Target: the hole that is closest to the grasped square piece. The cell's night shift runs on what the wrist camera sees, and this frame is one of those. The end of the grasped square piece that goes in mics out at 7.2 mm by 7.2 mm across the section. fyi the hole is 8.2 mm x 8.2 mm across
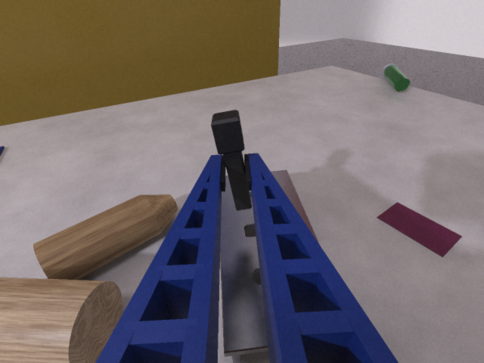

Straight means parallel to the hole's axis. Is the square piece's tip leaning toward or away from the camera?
It's leaning toward the camera.
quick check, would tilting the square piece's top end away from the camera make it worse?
yes
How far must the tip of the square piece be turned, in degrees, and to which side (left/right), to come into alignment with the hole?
7 degrees, left
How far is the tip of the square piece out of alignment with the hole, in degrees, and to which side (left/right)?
7 degrees, right
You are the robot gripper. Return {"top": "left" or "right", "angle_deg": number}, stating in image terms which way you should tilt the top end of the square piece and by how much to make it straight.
{"top": "right", "angle_deg": 7}
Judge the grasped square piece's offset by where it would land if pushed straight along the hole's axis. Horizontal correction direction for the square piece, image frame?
right
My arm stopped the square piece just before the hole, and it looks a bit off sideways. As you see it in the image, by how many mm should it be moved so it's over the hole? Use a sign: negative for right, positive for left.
-3.7 mm
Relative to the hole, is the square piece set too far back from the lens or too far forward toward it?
Too far forward toward the lens, 2.0 mm.
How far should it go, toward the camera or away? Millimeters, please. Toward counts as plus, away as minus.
-2.0 mm
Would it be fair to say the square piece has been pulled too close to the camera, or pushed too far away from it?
pulled
